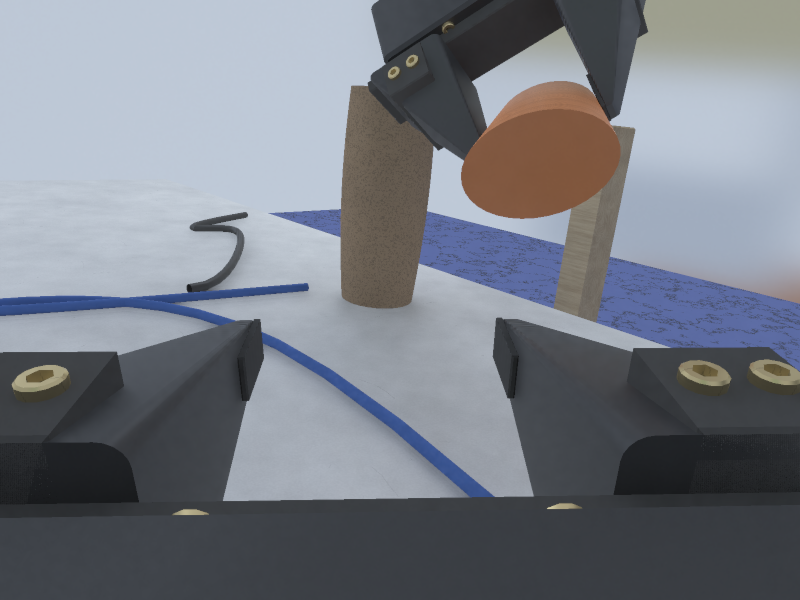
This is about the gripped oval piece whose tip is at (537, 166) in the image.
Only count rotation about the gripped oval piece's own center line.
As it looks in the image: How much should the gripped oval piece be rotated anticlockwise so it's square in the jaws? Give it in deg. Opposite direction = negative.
13.7
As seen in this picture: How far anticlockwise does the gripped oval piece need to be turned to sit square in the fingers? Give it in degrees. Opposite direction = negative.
13.7
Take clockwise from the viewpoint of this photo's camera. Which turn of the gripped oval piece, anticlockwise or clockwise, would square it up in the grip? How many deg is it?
13.7° anticlockwise
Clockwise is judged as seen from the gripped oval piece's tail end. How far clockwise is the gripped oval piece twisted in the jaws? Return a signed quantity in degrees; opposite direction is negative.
-13.7
